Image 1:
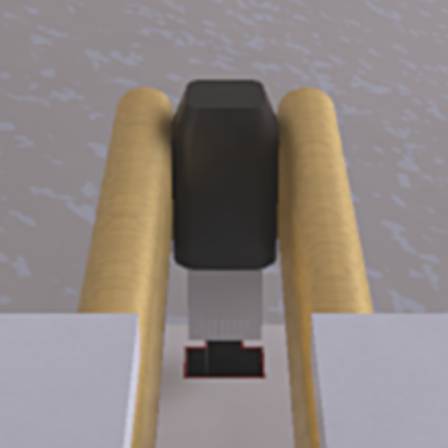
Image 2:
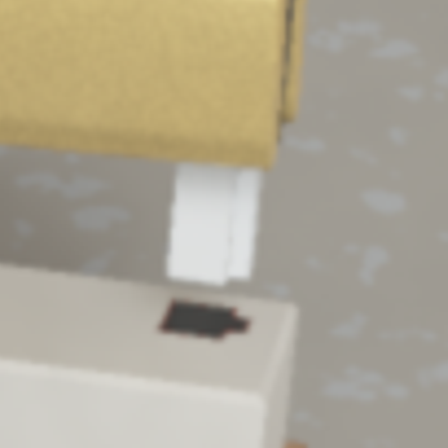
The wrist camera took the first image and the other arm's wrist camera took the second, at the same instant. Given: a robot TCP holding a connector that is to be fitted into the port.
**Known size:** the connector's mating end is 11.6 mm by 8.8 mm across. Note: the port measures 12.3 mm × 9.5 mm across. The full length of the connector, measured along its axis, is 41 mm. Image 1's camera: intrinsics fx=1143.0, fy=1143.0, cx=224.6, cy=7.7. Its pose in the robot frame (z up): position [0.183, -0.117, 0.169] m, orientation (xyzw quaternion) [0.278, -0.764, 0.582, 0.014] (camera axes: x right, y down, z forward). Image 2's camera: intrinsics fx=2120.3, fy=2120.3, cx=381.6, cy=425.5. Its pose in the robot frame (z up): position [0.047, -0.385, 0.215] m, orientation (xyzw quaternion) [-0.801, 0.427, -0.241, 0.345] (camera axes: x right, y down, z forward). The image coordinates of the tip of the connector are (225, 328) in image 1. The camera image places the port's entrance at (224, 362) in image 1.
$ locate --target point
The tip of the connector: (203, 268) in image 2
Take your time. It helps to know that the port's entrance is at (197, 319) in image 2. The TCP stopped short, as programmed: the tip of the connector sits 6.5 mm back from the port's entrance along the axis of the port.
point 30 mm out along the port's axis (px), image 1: (224, 198)
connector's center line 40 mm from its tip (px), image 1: (224, 100)
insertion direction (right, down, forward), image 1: [0.00, 0.94, 0.34]
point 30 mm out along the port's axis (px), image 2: (221, 70)
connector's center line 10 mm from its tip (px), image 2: (211, 185)
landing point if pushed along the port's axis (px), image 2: (198, 320)
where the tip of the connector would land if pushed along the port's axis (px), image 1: (225, 361)
